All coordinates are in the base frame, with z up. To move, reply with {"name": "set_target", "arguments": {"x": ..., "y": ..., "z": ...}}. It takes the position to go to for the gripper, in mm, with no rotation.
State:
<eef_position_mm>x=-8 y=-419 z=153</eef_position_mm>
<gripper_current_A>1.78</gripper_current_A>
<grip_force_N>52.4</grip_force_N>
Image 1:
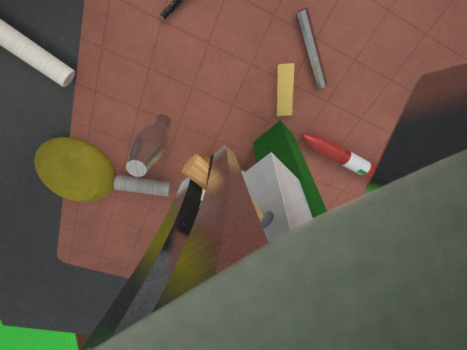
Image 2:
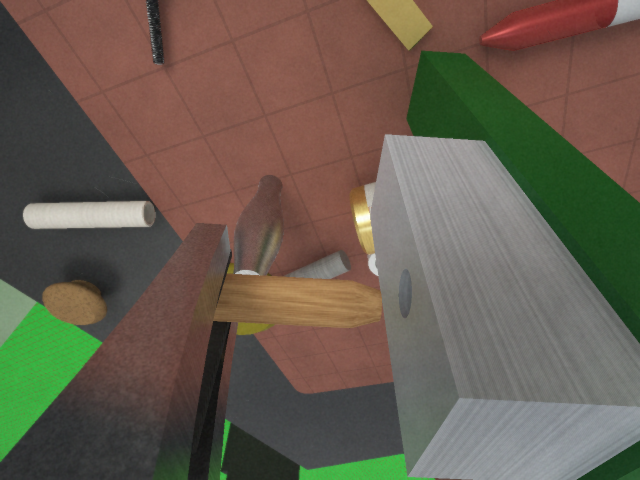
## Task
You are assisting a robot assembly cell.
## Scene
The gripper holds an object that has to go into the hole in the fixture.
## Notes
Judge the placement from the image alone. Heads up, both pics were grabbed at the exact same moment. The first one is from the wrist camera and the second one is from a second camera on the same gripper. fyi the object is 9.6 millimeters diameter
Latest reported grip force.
52.4 N
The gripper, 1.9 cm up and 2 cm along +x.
{"name": "set_target", "arguments": {"x": 12, "y": -419, "z": 172}}
